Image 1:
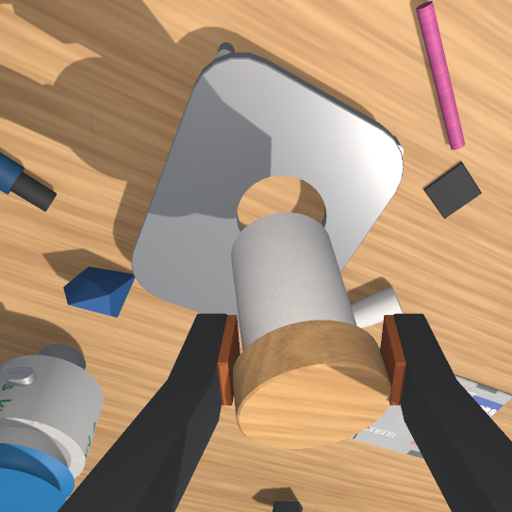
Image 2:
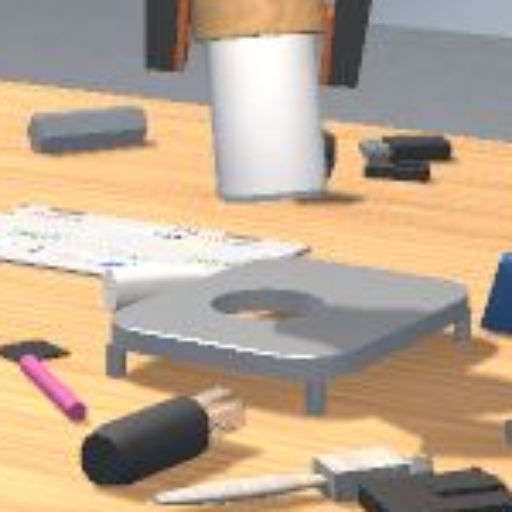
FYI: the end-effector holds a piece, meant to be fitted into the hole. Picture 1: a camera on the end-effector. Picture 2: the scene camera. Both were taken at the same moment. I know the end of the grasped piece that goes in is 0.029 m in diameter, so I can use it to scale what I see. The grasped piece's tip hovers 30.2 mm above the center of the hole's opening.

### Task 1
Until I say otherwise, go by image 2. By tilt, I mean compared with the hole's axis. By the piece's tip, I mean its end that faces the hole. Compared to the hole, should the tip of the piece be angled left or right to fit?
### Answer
Left.
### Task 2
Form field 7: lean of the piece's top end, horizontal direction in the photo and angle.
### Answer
Left, 6°
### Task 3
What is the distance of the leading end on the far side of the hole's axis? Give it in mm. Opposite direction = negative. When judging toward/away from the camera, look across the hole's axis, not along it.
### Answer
-6.6
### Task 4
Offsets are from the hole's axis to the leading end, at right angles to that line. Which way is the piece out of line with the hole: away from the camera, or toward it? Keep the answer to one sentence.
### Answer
It is out of line toward the camera.
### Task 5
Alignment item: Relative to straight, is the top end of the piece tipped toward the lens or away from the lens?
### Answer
The top end is tipped 10° away from the lens.
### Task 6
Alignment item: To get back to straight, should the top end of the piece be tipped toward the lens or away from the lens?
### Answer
The top end should be tipped 10° toward the lens.
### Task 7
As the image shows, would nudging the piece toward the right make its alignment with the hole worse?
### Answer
Yes
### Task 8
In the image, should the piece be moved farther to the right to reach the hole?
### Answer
No
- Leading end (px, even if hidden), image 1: (280, 249)
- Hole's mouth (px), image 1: (281, 218)
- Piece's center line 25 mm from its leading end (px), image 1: (294, 313)
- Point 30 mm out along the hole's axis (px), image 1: (285, 267)
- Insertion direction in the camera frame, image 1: [-0.07, -0.66, 0.75]
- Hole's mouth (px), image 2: (267, 303)
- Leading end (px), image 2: (273, 199)
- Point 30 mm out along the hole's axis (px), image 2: (269, 194)
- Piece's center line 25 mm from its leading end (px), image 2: (265, 104)
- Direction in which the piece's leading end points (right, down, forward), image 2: [0.08, 1.00, 0.01]
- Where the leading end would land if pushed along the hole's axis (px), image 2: (271, 310)
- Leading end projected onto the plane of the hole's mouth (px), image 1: (277, 201)
